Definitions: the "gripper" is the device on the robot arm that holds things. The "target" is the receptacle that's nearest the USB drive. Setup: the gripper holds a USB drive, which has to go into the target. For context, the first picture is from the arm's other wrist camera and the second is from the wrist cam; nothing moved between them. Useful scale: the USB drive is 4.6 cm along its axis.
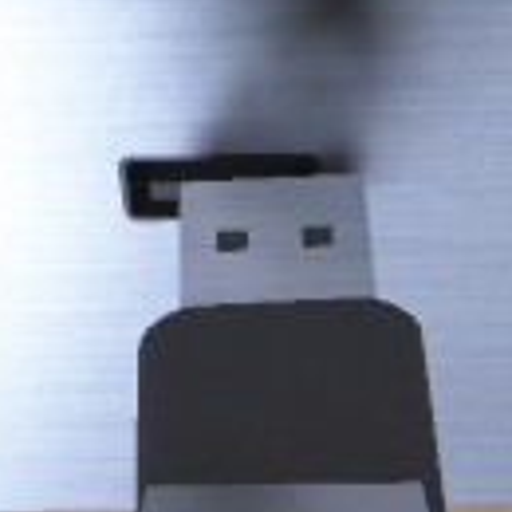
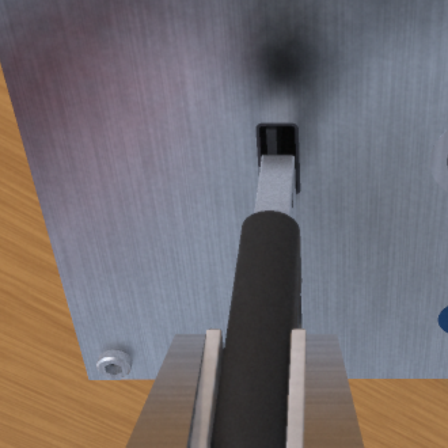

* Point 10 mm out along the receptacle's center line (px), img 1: [216, 296]
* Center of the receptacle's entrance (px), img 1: [221, 187]
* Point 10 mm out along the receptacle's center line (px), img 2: [274, 211]
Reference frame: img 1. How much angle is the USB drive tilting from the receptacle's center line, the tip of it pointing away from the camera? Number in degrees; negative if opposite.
-1.4
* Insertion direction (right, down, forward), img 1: [0.00, -0.72, 0.69]
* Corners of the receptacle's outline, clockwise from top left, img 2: [258, 125], [294, 125], [297, 192], [263, 192]
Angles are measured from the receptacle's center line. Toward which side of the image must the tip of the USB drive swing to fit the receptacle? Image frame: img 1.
Right
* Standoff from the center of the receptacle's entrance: 1.4 mm
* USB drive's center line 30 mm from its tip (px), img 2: [259, 379]
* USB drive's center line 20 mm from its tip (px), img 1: [286, 444]
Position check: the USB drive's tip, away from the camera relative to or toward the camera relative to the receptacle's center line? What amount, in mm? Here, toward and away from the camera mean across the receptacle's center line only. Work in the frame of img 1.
Toward, 0.3 mm
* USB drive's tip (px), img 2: [279, 185]
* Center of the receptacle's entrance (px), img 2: [278, 160]
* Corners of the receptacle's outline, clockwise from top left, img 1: [124, 161], [314, 158], [316, 213], [131, 216]
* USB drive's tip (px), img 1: [272, 200]
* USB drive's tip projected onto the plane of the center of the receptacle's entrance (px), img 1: [273, 185]
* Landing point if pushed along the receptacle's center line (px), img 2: [280, 178]
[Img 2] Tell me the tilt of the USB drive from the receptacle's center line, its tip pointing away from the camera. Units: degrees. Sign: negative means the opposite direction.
-3.0
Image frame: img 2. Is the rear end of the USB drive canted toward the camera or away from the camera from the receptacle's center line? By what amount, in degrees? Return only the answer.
Away, 3.0 deg
